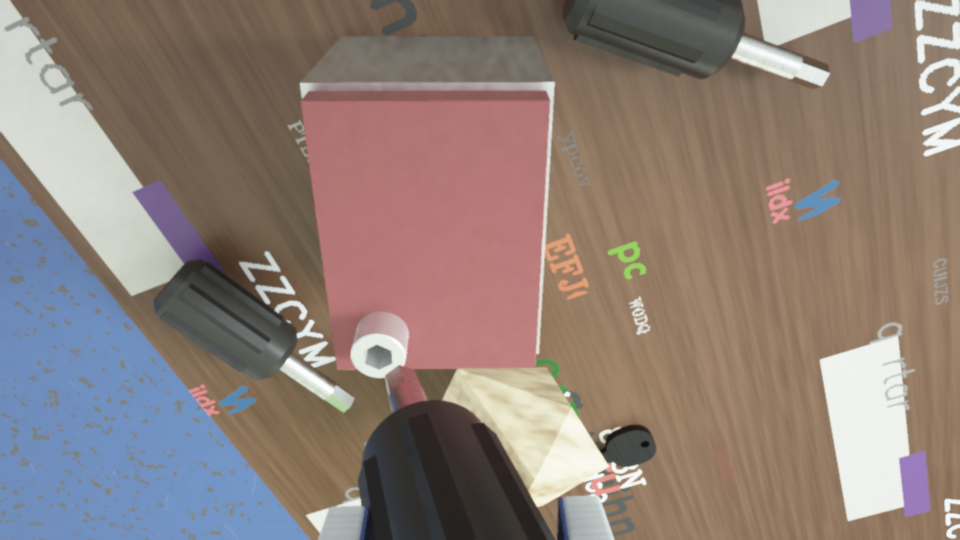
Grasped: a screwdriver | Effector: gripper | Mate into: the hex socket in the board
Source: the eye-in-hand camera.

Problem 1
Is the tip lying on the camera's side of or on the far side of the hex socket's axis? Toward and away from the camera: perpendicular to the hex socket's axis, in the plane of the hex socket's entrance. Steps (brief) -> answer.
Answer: Tip at (400, 379), hex socket at (378, 357)
Gap along the axis ≈ 13.5 mm
Pushed straight in, it lands at (405, 344)
Its miss has a component of 16.4 px towards the camera
Scale that way ≈ 3.16 px/mm
Offset = 16.4 / 3.16 = 5.2 mm
Answer: camera's side

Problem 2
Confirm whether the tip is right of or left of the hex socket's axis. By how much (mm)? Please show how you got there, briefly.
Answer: Tip at (400, 379), hex socket at (378, 357)
Gap along the axis ≈ 13.5 mm
Pushed straight in, it lands at (405, 344)
Its miss has a component of 24.7 px right
Scale that way ≈ 3.96 px/mm
Offset = 24.7 / 3.96 = 6.2 mm
Answer: 6.2 mm right

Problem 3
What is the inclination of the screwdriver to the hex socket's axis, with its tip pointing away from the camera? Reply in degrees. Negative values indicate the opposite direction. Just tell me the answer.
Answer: 17

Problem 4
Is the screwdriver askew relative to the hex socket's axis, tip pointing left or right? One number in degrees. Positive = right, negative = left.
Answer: -11

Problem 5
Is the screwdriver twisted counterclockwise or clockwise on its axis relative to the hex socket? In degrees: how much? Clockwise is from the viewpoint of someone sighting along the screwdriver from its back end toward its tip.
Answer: 2° counterclockwise
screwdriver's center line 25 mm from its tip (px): (418, 431)
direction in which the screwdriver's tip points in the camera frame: [-0.25, -0.26, 0.93]
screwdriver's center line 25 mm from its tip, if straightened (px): (389, 459)
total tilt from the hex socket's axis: 20°
